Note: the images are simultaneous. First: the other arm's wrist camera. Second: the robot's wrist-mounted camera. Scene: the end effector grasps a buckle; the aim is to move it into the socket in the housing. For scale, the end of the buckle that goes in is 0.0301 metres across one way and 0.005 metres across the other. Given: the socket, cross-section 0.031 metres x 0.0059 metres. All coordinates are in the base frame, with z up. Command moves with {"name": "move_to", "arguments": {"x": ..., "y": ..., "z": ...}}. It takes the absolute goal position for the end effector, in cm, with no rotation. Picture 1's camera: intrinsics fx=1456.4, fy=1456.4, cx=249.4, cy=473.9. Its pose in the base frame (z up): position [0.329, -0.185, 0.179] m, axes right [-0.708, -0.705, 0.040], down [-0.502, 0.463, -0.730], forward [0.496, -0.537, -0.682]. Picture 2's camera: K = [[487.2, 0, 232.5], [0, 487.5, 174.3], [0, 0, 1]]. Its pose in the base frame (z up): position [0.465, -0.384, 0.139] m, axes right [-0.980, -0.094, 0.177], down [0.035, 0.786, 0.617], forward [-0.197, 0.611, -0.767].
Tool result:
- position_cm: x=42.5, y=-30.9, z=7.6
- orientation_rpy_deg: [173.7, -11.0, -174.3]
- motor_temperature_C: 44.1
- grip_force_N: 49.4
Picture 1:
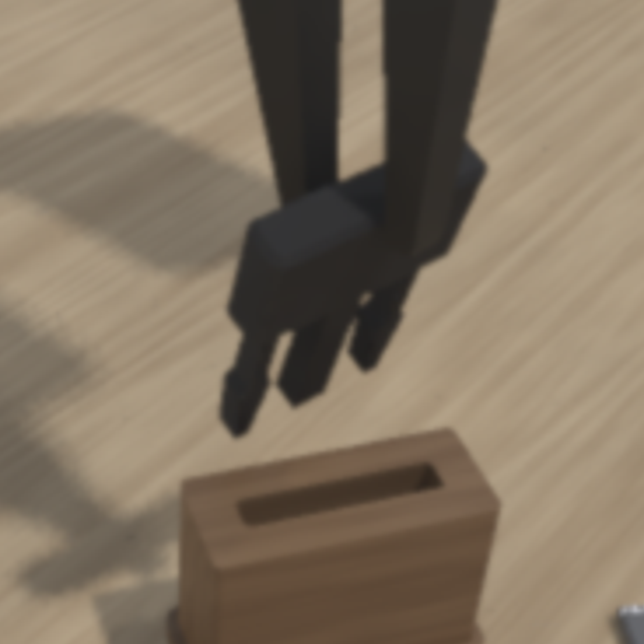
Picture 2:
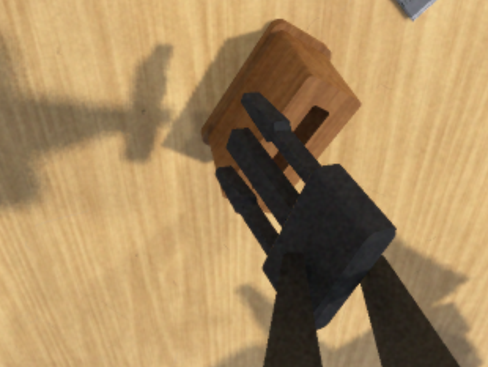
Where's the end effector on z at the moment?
7.6 cm
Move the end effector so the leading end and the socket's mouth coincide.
{"name": "move_to", "arguments": {"x": 40.8, "y": -30.1, "z": 7.2}}
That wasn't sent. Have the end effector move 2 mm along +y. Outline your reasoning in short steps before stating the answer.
Now at x=42.5, y=-30.9, z=7.6
Move by x=0.0, y=0.2, z=0.0
x: 42.5 + 0.0 = 42.5
y: -30.9 + 0.2 = -30.7
z: 7.6 + 0.0 = 7.6
=> {"name": "move_to", "arguments": {"x": 42.5, "y": -30.7, "z": 7.6}}
